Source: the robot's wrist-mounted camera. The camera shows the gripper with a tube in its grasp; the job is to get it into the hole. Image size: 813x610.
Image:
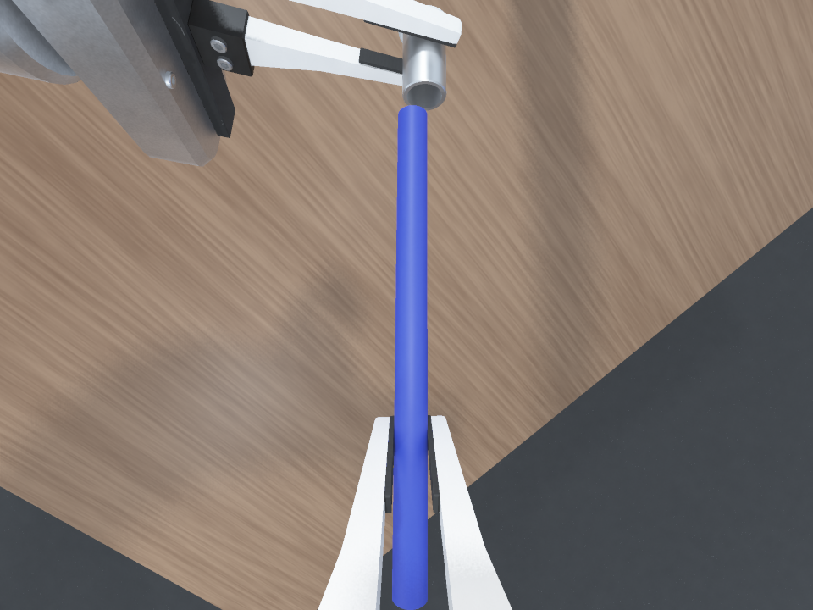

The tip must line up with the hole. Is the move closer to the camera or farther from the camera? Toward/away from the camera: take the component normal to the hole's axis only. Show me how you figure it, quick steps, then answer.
Tip at [412, 115], hole at [424, 96]
Gap along the axis ≈ 9.4 mm
Pushed straight in, it lands at [412, 89]
Its miss has a component of 8.0 px closer to the camera
Scale that way ≈ 2.18 px/mm
Offset = 8.0 / 2.18 = 3.7 mm
Final answer: farther
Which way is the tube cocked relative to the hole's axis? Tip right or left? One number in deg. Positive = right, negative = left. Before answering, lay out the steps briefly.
Tip at [412, 115]
50 mm back along its center line: [411, 267]
If it were straight, that would be at [412, 267]
The difference has a component of 0.4 px left
At about 3.33 px/mm, that's 0.4 / 3.33 = 0.1 mm
Its rear end leans asin(0.1 / 50) = 0° that way
Final answer: 0
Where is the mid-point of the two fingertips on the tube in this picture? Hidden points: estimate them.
[410, 422]
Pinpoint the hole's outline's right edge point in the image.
[441, 96]
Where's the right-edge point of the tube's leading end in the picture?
[427, 115]
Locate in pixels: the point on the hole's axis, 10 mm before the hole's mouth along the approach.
[424, 124]
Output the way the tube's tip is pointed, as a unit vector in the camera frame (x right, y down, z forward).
[0.01, -0.99, 0.15]
